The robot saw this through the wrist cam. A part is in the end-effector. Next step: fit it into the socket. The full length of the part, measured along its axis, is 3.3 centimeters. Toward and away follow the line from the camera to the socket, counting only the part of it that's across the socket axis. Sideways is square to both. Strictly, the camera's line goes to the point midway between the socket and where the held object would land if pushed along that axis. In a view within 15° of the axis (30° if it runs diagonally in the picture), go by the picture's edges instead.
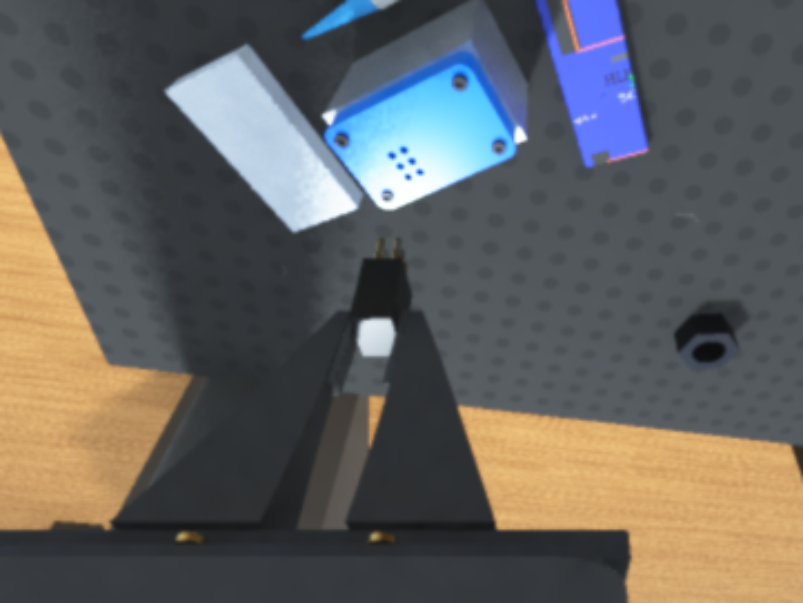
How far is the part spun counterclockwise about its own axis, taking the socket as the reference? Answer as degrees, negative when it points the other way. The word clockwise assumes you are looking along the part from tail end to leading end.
-26

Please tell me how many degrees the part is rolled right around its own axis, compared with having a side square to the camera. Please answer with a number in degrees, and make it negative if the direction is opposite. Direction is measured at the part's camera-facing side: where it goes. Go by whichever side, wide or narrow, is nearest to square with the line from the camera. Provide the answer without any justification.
-19

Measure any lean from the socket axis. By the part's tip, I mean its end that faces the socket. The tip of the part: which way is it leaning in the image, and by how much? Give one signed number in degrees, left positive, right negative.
3°

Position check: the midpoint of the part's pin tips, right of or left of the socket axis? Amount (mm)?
Right, 4.3 mm

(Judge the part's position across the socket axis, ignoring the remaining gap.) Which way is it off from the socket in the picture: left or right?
Right

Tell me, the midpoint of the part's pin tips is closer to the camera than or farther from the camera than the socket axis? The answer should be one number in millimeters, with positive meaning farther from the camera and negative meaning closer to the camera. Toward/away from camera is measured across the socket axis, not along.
+0.1
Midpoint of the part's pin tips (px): (393, 252)
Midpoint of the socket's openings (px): (406, 164)
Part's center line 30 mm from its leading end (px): (378, 328)
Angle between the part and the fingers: 6°
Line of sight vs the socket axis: 34°
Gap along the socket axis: 47.7 mm
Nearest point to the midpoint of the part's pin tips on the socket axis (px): (379, 247)
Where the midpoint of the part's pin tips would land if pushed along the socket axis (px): (417, 168)
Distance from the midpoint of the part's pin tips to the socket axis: 4.3 mm
